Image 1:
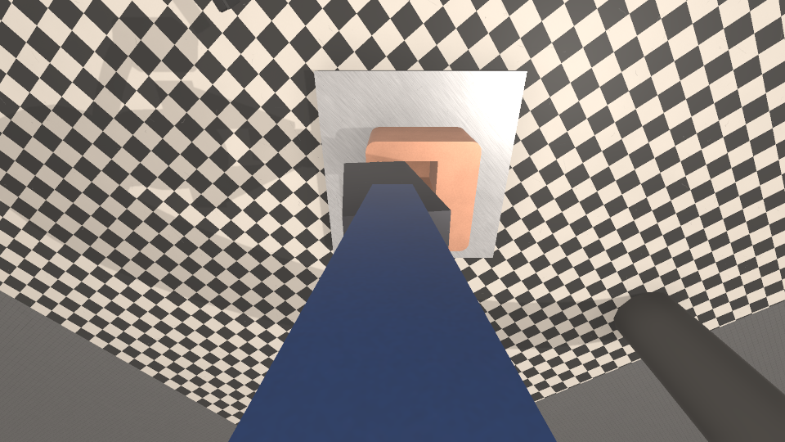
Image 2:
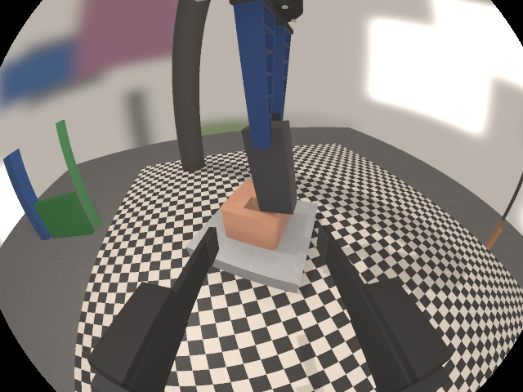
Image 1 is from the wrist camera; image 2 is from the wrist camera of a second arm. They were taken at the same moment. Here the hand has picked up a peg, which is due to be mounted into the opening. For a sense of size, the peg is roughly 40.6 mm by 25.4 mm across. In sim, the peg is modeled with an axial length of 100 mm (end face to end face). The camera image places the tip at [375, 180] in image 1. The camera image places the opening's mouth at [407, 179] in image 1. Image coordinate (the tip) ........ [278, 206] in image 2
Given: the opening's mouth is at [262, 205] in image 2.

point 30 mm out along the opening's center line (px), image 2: [262, 185]
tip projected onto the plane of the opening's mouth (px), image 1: [375, 177]
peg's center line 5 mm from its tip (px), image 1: [375, 182]
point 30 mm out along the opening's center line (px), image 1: [409, 196]
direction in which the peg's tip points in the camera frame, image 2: [0.16, 0.82, 0.55]

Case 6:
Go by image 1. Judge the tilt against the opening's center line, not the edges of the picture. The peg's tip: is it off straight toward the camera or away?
Away, by 6°.

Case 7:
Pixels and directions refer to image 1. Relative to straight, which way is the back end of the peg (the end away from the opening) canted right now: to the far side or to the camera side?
Camera side
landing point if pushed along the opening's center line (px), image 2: [278, 209]

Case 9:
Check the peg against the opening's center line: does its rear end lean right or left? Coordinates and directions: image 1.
right

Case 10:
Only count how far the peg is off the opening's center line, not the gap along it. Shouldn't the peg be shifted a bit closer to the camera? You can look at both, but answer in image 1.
No

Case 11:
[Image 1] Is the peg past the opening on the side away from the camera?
No

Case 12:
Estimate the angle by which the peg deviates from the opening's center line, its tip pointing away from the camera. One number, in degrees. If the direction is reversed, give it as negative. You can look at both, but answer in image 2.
3

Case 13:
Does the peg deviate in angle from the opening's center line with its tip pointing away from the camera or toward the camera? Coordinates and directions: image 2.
away
